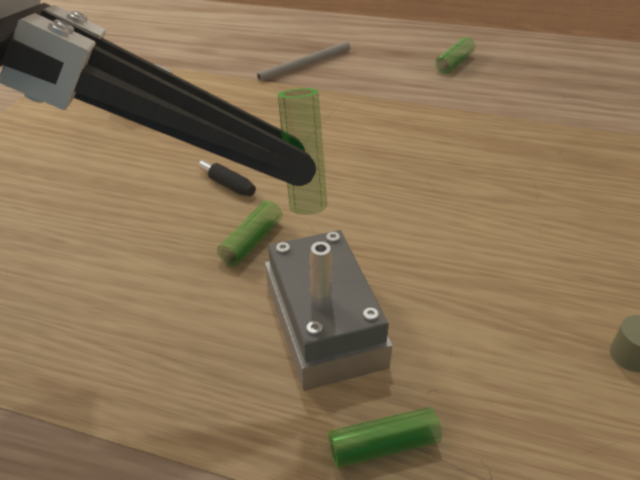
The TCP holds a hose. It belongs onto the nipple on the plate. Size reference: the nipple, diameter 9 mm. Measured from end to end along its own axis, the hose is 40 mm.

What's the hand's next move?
Tilt the hose's rear end 3.8° to the right and 16.4° toward the viewer, pivoting on its leading end. Shift the hose 4.1 mm to the right and 0.8 mm away from the viewer. Then slide it straight on.
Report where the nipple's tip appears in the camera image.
(320, 248)
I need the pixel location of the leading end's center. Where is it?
(308, 207)
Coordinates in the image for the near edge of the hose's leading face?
(308, 215)
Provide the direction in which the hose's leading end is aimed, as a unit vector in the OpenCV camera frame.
[0.08, 0.90, 0.44]
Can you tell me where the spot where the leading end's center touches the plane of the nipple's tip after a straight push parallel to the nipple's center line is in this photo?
(309, 249)
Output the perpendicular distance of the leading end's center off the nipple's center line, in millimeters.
4.1
